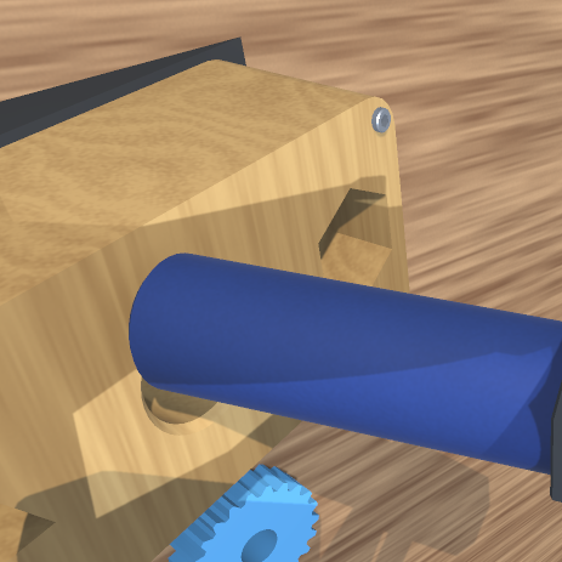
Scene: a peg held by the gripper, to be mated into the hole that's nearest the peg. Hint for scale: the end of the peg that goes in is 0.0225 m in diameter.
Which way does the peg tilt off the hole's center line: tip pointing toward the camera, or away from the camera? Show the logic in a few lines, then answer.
If it were straight, the peg would be seen about 48° from end-on
It's seen about 54° from end-on
Its rear end leans 54 - 48 = 6° away from the camera, so its tip points toward the camera
Answer: toward
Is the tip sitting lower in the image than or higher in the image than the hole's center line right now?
higher
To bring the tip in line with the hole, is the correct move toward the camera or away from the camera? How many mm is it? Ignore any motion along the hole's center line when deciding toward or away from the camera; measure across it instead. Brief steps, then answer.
Tip at (172, 320), hole at (200, 365)
Gap along the axis ≈ 3.4 mm
Pushed straight in, it lands at (156, 314)
Its miss has a component of 60.4 px toward the camera
Scale that way ≈ 4.19 px/mm
Offset = 60.4 / 4.19 = 14.4 mm
Answer: away, 14.4 mm
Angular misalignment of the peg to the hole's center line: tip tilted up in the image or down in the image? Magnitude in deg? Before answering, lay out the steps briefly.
Tip at (172, 320)
50 mm back along its center line: (461, 378)
If it were straight, that would be at (437, 416)
The difference has a component of 45.6 px up in the image
At about 6.78 px/mm, that's 45.6 / 6.78 = 6.7 mm
Its rear end leans asin(6.7 / 50) = 8° that way, so its tip points down in the image
Answer: down, 8 degrees
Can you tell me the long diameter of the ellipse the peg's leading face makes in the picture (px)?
124 px
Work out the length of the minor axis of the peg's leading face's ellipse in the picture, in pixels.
80 px
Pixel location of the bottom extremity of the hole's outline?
(175, 426)
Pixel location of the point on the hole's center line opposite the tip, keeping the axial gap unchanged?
(215, 371)
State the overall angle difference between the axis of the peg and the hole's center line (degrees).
9 degrees
